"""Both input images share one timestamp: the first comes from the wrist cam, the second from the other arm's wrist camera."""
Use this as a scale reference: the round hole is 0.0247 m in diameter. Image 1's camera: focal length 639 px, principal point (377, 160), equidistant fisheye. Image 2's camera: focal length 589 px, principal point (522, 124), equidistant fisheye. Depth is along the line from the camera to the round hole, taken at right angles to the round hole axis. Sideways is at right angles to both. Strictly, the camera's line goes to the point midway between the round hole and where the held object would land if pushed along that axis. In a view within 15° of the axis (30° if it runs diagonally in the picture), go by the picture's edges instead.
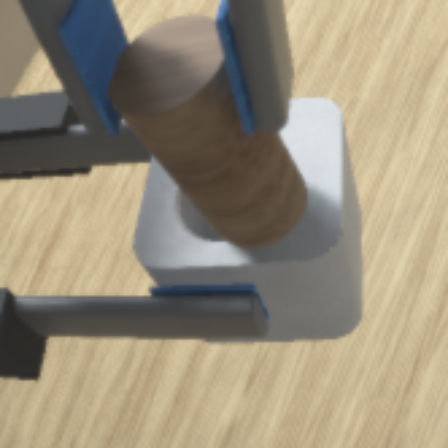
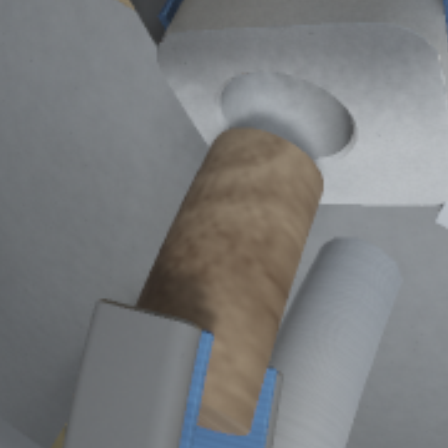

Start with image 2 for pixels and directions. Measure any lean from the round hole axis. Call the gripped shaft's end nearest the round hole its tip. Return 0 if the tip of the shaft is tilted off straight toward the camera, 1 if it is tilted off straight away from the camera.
1
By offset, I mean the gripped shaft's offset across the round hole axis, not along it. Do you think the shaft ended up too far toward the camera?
No
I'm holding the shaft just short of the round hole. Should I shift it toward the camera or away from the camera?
I should shift it toward the camera.
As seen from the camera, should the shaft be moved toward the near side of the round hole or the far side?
near
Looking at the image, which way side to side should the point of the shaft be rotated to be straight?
Left
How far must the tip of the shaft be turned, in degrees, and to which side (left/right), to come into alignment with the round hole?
7 degrees, left
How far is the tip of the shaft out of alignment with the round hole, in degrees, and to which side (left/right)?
7 degrees, right
